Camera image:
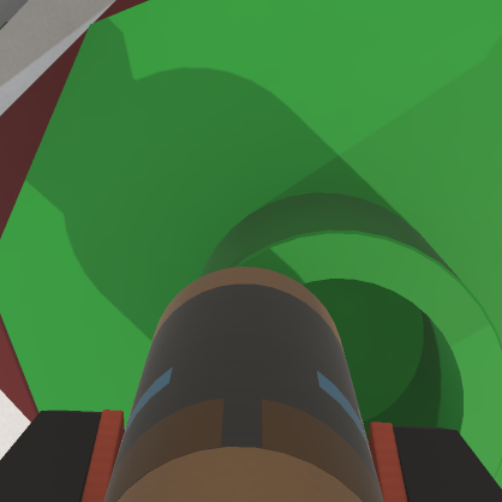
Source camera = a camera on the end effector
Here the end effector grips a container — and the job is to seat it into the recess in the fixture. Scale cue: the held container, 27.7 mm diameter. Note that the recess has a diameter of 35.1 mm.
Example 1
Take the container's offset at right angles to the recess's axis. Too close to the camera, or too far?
Too close.
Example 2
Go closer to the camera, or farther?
Farther.
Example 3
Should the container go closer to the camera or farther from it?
Farther
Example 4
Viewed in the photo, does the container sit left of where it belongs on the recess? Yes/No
Yes
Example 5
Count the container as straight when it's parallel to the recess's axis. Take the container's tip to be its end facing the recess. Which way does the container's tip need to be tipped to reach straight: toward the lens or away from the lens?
Away from the lens, by 3°.
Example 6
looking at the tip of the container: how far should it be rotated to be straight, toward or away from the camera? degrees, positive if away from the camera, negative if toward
+3°
